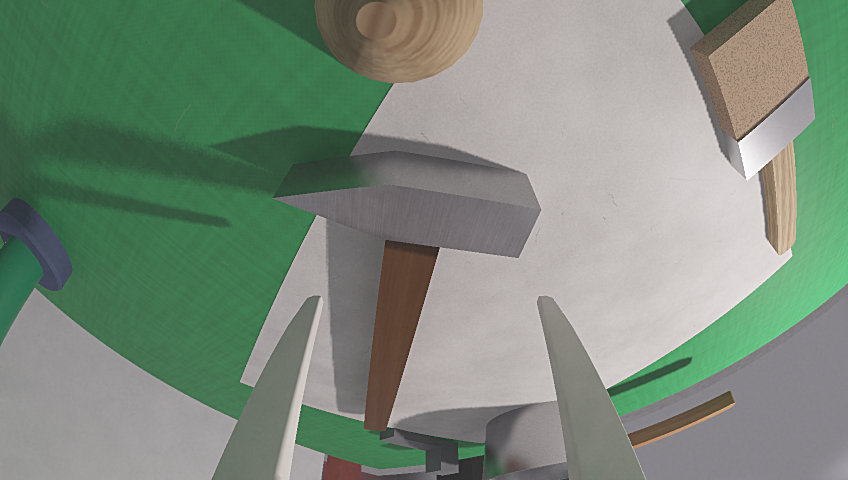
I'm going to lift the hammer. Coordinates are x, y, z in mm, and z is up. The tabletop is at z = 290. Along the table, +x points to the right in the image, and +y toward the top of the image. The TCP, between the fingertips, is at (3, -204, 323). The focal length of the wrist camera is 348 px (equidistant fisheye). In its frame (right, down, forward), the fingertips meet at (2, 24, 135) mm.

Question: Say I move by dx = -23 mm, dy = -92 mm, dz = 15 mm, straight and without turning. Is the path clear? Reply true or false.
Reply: true
